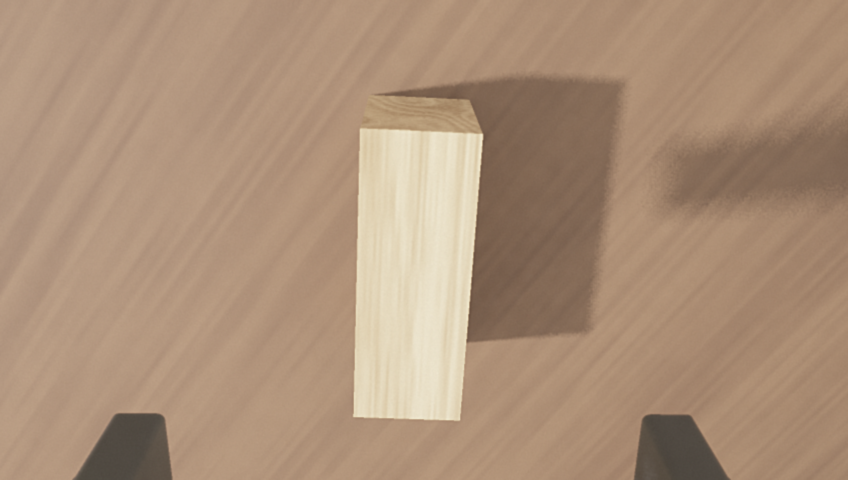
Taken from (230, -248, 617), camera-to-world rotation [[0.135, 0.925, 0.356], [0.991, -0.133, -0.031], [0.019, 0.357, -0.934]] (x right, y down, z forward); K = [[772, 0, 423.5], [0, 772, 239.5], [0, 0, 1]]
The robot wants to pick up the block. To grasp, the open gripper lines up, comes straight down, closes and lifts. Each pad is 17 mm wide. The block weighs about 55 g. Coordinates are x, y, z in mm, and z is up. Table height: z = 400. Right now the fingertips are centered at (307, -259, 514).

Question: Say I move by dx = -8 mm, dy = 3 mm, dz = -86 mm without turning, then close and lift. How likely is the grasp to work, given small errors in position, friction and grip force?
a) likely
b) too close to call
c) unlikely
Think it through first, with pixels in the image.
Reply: Open fingertips: (270, 229) and (554, 231)
Their height above the table: 28 mm
Way in: clear.
The fingers overlap it by 14 mm from their tips.
Width at the pads: 28 mm
Once gripped, the pads press on it head-on.
Weight: about 55 g
Center of mass: (413, 253), 9 mm horizontally from the middle of where it's gripped
The pads can hold that.
Answer: a

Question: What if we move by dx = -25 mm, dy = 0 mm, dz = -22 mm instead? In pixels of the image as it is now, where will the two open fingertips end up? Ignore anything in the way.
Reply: (171, 269) and (595, 272)

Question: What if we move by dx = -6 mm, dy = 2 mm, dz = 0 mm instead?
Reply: (177, 433) and (647, 434)

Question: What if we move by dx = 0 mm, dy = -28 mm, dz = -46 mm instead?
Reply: (104, 346) and (447, 347)

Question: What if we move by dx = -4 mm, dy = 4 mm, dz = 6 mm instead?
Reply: (181, 465) and (672, 466)

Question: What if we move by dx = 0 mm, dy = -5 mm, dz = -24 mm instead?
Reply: (180, 388) and (572, 389)

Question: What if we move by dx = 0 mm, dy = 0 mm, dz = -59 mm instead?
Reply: (245, 303) and (565, 305)
